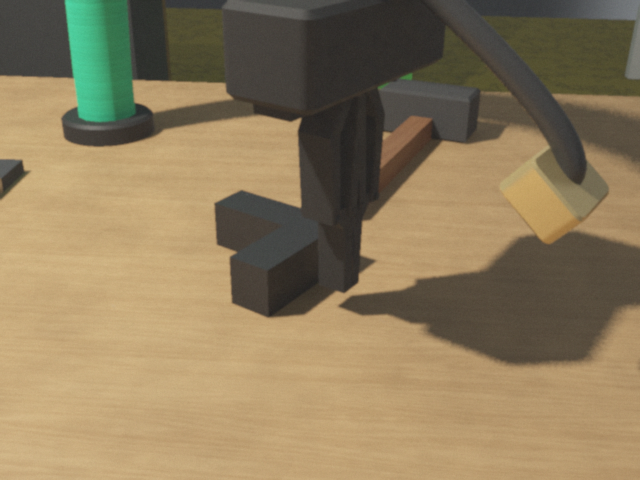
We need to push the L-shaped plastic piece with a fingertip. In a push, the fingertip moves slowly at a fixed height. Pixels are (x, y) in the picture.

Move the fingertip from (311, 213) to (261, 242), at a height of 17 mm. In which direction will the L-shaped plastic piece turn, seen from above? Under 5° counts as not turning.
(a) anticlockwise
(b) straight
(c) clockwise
a
